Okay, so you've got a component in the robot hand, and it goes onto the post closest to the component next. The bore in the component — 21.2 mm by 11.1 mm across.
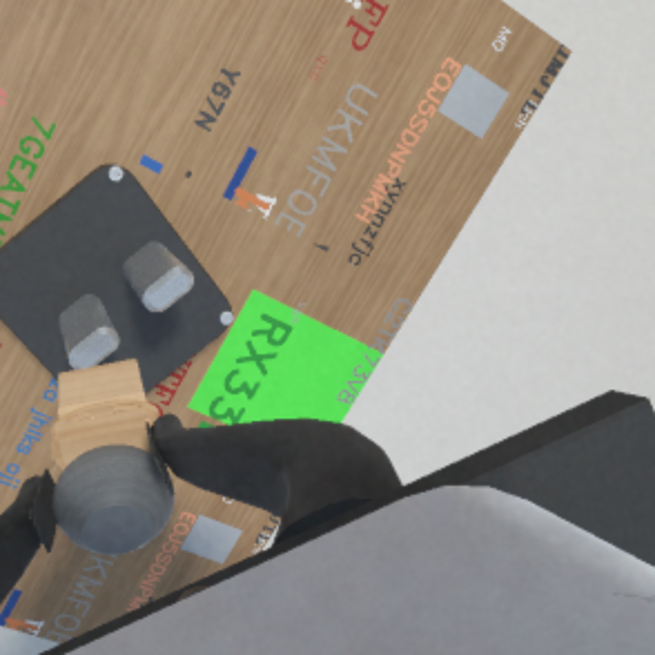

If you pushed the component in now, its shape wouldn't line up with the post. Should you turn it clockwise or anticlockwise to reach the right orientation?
Turn it anticlockwise.
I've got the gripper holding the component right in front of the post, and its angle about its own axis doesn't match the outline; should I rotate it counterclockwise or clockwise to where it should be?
Rotate it 27° counterclockwise.
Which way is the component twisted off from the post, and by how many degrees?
Clockwise, 27°
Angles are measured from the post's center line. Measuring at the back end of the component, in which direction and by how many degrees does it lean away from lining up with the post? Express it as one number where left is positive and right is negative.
+6°
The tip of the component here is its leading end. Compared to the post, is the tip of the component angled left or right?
Right.
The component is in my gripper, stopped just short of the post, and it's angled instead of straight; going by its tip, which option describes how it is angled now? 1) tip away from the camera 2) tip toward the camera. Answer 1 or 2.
2
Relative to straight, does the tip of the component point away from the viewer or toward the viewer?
toward
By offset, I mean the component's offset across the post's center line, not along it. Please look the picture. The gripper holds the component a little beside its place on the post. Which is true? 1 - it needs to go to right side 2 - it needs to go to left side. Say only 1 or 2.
1
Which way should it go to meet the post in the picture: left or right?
Right
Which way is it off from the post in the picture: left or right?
Left
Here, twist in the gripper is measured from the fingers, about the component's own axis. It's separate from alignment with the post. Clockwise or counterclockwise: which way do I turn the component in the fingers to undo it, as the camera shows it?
counterclockwise
